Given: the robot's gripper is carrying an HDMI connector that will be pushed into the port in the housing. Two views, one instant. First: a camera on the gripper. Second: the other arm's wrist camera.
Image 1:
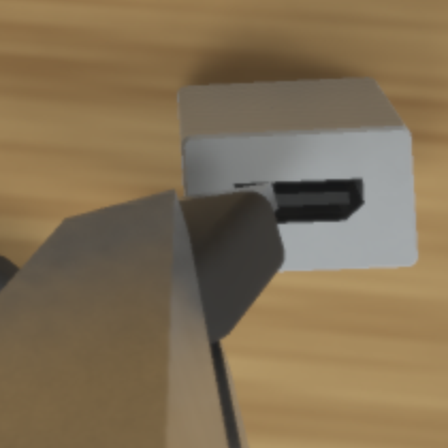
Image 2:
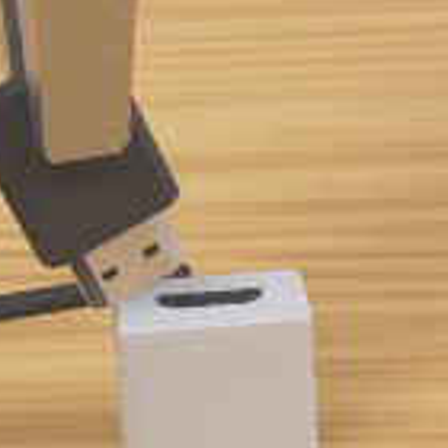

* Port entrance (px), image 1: [299, 201]
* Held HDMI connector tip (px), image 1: [218, 211]
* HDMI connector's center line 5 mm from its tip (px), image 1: [203, 226]
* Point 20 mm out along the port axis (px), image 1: [321, 270]
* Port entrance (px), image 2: [210, 298]
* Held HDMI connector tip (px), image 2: [139, 284]
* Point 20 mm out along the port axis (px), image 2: [202, 156]
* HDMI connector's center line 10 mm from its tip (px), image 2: [106, 221]
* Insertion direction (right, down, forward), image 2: [0.02, 0.90, 0.43]
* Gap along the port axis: 2.8 mm
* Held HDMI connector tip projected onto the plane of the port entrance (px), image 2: [141, 303]
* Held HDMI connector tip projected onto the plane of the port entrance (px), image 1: [217, 202]
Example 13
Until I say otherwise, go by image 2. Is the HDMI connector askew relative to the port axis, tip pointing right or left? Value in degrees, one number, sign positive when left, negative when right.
-22
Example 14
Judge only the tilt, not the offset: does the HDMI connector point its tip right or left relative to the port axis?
Right
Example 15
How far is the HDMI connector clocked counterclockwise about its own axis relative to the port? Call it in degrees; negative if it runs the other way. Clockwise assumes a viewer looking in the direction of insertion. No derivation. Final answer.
+13
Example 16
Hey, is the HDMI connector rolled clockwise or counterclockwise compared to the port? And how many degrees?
13 deg counterclockwise
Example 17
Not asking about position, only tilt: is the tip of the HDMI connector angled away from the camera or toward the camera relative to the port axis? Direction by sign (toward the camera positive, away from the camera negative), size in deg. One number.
-1
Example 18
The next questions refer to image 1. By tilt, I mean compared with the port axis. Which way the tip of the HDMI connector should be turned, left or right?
It should be turned to the left.
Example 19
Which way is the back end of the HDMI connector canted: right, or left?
It's canted left.
